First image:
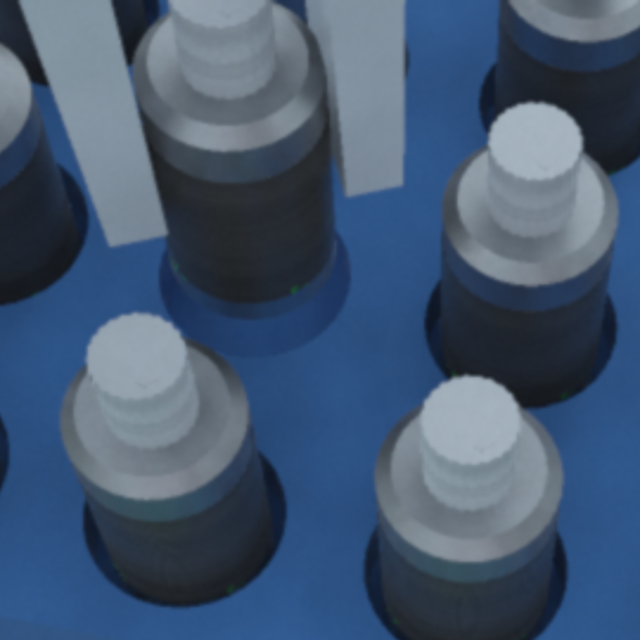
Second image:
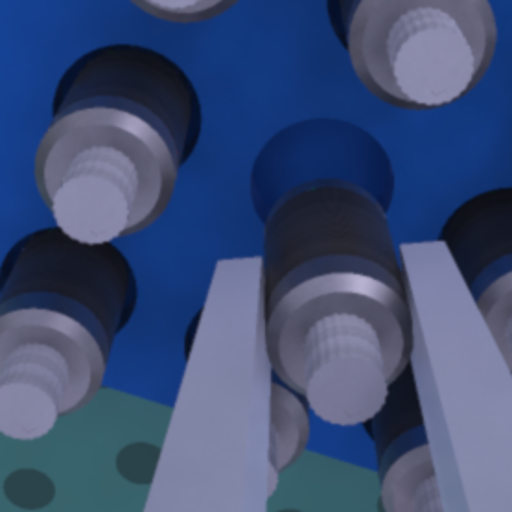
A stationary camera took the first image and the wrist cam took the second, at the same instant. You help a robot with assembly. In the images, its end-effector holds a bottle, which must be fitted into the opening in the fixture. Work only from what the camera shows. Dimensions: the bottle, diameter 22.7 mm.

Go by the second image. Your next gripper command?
Shift the bottle 4.3 mm towards the camera. Then slide it straight in.
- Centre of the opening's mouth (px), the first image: (255, 274)
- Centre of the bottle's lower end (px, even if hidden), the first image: (254, 256)
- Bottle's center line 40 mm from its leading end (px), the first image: (228, 60)
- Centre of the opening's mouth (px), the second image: (322, 186)
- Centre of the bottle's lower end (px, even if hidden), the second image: (325, 231)
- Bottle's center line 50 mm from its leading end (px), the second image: (345, 383)
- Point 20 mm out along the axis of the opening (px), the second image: (325, 231)
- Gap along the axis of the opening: 10.8 mm
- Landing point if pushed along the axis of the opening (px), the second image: (323, 206)
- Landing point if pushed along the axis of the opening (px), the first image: (261, 299)
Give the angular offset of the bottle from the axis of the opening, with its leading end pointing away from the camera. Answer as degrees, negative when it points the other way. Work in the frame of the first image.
0
